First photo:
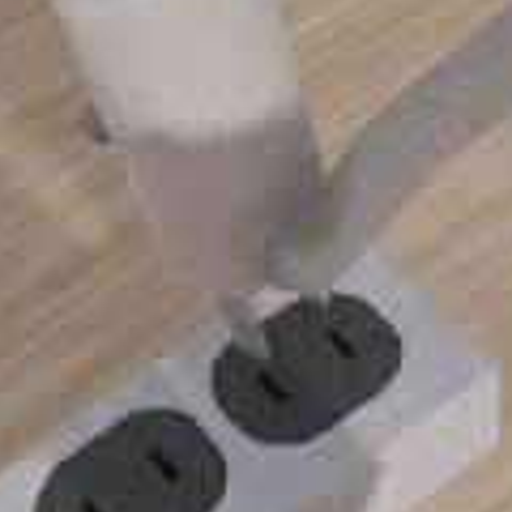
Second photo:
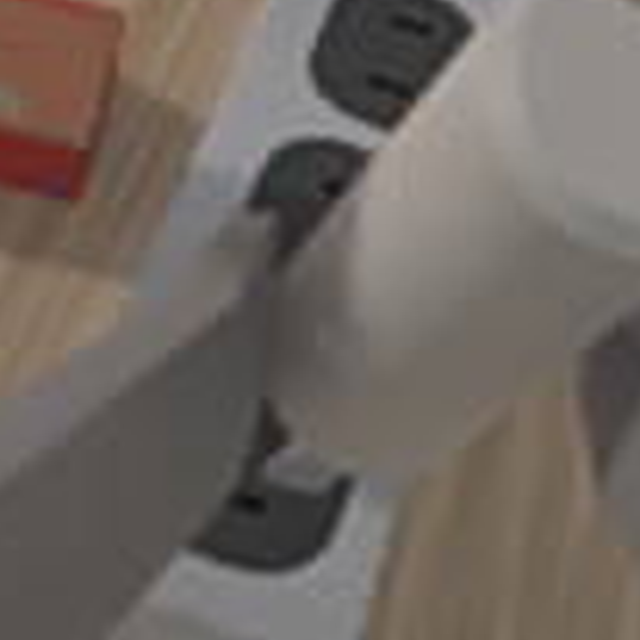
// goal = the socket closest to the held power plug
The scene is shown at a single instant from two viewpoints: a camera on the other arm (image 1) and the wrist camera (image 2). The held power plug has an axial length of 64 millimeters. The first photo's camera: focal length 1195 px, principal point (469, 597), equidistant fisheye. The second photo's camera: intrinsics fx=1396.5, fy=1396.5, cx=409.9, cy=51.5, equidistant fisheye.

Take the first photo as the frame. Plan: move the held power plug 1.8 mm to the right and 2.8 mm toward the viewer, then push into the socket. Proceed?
Not yet. Tilt the held power plug's upper end 4° to the right and 10° toward the viewer, pivoting on its tip. Twist it 12° clockwise, as seen from its upper end. Then make that move, and slide it straight in.
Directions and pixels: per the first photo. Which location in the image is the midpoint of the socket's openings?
(306, 364)
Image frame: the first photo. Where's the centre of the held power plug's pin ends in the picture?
(283, 324)
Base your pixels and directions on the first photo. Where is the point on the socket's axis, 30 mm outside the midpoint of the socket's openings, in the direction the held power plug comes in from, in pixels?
(275, 237)
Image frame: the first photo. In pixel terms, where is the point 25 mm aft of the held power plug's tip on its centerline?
(236, 197)
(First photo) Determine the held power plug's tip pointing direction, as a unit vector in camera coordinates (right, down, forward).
[0.14, 0.52, 0.84]
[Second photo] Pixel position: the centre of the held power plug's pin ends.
(296, 428)
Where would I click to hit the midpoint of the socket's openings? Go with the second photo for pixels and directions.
(254, 450)
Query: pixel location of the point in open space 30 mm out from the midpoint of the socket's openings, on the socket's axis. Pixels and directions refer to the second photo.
(310, 315)
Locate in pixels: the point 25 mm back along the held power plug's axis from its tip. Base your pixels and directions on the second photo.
(397, 330)
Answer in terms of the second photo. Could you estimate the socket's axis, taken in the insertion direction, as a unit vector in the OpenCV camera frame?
[-0.26, 0.65, 0.71]
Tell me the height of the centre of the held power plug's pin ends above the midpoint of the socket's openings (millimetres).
7.5
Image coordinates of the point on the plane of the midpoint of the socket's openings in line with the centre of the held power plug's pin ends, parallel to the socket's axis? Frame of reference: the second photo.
(283, 457)
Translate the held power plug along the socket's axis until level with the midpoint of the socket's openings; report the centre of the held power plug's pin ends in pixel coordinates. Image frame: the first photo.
(291, 353)
